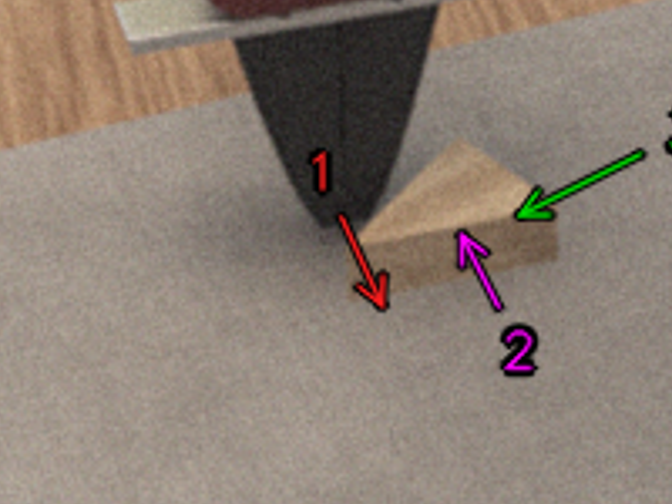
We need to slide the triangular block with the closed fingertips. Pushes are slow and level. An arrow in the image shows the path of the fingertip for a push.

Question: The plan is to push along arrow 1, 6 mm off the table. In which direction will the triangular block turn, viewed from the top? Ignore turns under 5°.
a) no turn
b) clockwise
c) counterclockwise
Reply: c

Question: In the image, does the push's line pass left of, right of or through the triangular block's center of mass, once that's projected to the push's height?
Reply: Left of it

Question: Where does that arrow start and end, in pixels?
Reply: From [340, 216] to [381, 305]
